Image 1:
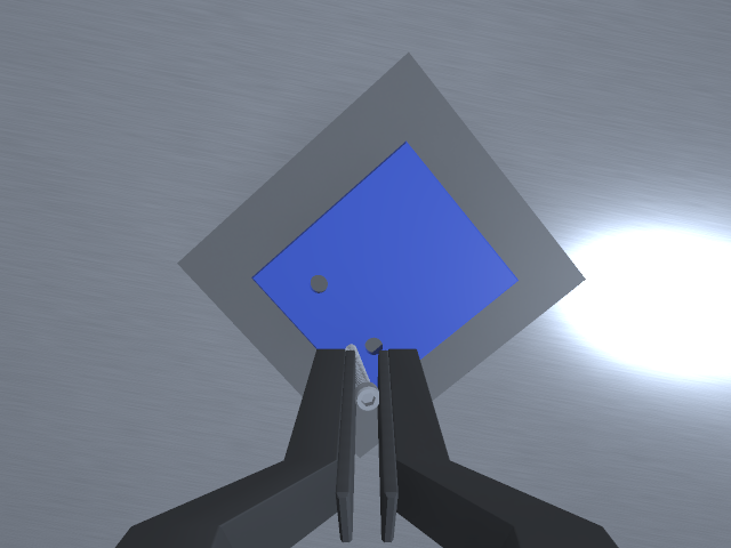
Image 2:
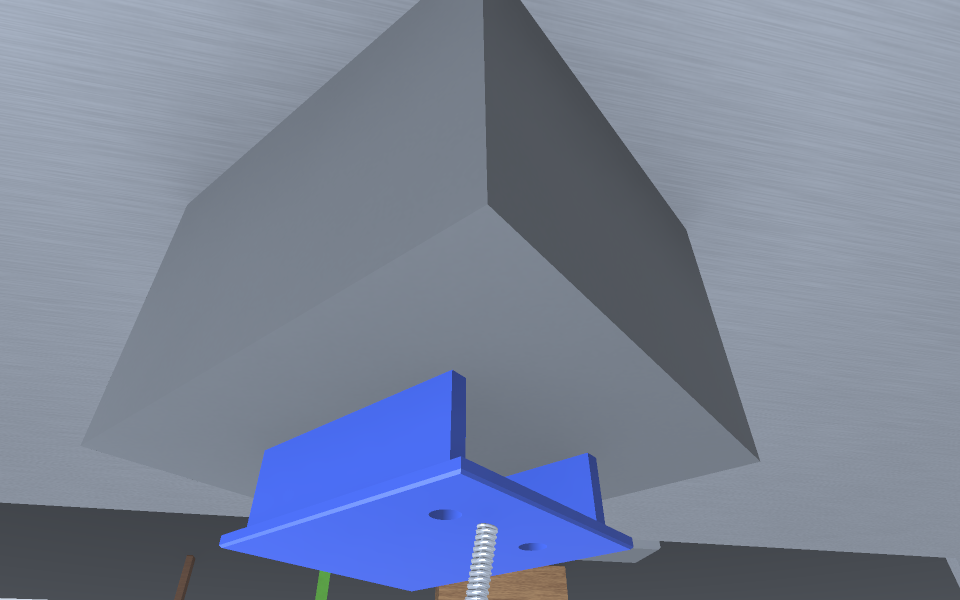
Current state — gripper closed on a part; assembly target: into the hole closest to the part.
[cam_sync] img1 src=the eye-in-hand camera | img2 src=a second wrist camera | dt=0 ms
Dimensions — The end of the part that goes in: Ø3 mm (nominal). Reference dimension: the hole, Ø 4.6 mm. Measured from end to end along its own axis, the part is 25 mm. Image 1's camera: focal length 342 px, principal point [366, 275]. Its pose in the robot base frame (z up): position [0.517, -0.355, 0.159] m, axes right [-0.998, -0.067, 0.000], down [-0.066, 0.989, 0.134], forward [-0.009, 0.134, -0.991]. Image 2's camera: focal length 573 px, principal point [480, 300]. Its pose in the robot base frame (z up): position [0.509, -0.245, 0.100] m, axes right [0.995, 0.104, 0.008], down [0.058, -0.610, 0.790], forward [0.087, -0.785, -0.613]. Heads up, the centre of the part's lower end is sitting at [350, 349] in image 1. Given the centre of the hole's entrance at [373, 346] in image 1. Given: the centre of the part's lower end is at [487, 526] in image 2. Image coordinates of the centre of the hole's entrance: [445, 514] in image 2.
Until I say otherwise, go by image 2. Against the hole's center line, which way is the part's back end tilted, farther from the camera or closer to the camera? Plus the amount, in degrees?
1° closer

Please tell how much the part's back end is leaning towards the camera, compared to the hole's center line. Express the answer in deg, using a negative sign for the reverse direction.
1

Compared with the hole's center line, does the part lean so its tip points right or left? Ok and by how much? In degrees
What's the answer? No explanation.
10° right
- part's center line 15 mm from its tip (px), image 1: [359, 375]
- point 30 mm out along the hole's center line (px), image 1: [377, 407]
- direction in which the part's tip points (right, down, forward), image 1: [-0.17, -0.15, 0.97]
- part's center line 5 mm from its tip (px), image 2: [481, 565]
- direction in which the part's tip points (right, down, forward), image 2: [0.16, -0.77, 0.62]
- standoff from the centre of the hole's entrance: 1.6 mm
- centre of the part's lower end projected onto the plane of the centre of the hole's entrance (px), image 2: [487, 514]
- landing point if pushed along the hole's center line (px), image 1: [351, 347]
